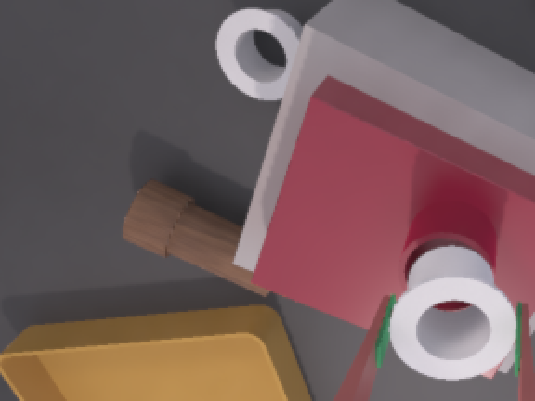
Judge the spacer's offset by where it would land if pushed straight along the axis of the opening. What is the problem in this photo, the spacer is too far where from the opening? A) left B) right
B
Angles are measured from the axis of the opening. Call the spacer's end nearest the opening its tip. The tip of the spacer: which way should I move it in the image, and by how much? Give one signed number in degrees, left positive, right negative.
-7°
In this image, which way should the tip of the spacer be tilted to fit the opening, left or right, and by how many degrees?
Right, 7 degrees
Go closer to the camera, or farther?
Farther.
